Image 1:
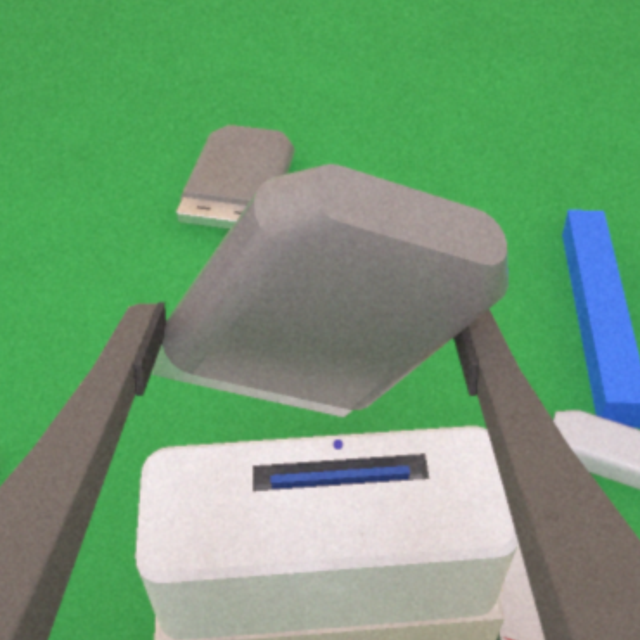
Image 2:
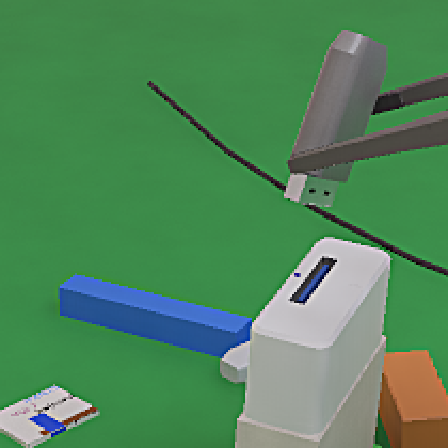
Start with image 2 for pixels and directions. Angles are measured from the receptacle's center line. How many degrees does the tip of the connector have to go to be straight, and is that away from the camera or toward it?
22°, away from the camera
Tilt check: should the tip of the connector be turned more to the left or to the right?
right
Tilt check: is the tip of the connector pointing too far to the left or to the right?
left
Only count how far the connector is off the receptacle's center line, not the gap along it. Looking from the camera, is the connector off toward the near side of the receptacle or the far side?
Near side
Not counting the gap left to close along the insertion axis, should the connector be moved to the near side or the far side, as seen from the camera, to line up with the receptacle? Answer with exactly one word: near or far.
far
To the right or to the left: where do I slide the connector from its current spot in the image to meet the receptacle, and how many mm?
To the right, 4 mm
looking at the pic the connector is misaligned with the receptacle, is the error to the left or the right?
to the left
